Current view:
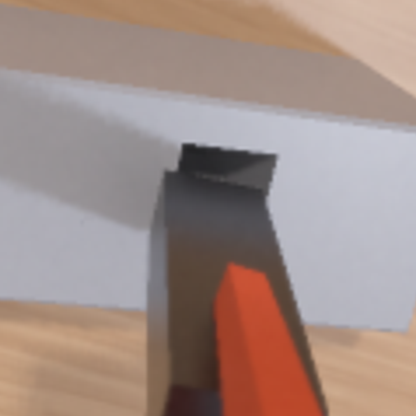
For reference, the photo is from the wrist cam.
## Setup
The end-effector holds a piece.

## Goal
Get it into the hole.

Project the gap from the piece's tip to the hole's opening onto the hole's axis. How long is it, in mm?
5 mm
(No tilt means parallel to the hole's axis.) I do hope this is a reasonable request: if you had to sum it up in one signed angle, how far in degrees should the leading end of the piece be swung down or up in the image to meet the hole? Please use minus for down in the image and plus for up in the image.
+4°
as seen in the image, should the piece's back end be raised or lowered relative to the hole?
it should be lowered.
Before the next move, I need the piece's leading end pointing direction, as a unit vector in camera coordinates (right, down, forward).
[0.00, -0.40, 0.92]
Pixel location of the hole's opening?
(223, 184)
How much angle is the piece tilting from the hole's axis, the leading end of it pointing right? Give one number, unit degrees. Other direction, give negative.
13
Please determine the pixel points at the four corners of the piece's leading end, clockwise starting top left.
(163, 169), (262, 189), (245, 258), (148, 239)
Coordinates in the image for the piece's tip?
(205, 214)
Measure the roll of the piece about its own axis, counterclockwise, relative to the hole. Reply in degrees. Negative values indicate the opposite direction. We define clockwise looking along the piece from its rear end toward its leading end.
-1
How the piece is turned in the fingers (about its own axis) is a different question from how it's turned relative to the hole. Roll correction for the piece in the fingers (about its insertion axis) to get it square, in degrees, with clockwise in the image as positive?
6°
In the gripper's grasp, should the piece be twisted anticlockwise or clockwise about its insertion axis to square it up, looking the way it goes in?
Clockwise
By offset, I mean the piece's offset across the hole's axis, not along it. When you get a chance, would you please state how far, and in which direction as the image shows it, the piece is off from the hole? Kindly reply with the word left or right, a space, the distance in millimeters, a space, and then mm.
left 5 mm
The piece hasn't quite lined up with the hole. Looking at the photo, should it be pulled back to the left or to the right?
It should be pulled back to the right.
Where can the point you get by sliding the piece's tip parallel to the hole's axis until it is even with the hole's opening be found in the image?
(198, 205)
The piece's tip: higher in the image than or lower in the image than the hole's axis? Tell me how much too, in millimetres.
lower, 4 mm
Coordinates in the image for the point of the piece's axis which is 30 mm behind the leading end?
(212, 273)
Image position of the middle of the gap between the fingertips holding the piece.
(209, 358)
